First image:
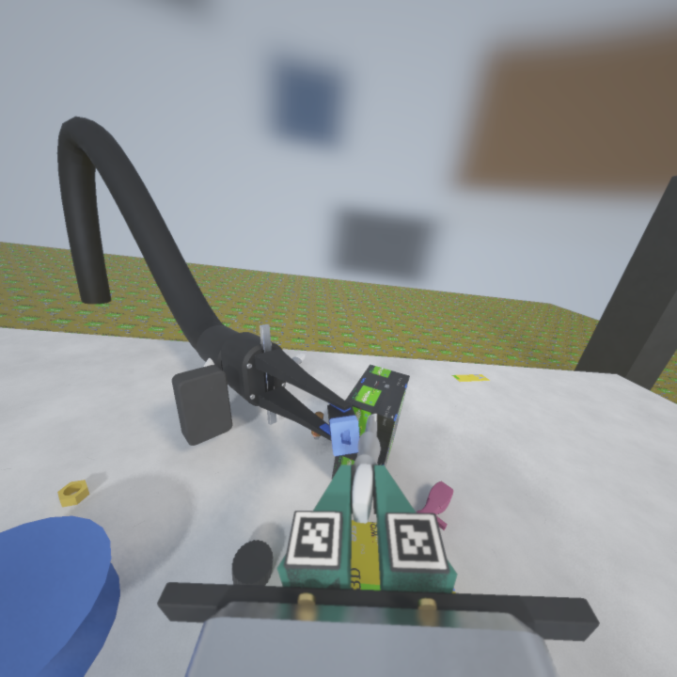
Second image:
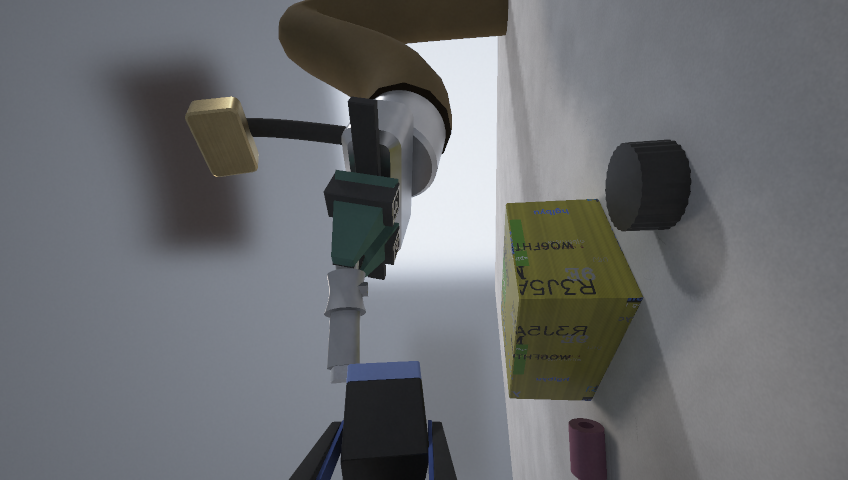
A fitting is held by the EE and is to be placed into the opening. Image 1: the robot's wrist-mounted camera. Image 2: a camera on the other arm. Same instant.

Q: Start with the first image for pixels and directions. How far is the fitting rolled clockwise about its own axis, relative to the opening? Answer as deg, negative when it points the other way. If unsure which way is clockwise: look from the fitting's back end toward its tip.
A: 3.0
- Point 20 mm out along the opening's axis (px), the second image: (383,333)
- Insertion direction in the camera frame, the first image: [-0.12, -0.19, 0.97]
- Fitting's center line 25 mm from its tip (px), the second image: (344,322)
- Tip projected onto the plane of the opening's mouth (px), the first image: (368,413)
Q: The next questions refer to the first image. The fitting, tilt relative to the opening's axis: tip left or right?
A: Right
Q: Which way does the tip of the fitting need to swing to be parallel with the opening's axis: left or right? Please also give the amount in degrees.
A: 16.4 degrees left
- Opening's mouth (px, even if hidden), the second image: (383,378)
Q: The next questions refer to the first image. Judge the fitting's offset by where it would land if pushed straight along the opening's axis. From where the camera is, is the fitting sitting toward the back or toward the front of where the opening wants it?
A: front
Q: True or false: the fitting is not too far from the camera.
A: True
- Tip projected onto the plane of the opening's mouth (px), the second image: (341,407)
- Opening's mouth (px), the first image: (345,438)
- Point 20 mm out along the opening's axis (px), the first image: (350,455)
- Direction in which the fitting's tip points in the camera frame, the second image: [0.11, 0.80, -0.59]
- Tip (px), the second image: (343,380)
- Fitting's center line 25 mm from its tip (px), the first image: (369,442)
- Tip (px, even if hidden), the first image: (372,420)
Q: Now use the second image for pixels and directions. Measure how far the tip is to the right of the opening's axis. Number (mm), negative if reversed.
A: -15.2
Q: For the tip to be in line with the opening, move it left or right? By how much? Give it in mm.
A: 15.2 mm right
